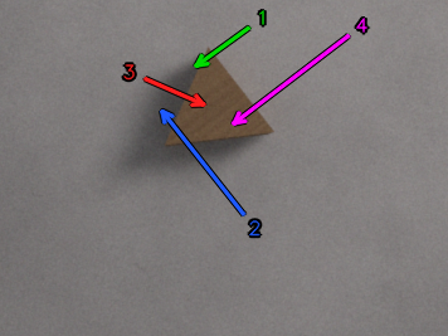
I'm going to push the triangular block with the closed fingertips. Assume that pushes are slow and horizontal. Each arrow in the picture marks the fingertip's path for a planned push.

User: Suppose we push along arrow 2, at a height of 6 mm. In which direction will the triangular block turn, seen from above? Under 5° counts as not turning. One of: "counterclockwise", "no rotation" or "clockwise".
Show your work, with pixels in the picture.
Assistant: The push goes from (243, 213) to (162, 111).
In the picture, it goes mostly up.
The center of mass is at (214, 109).
The push's line passes left of the center of mass.
Pushing up, left of the center of mass, turns it clockwise.
Answer: clockwise
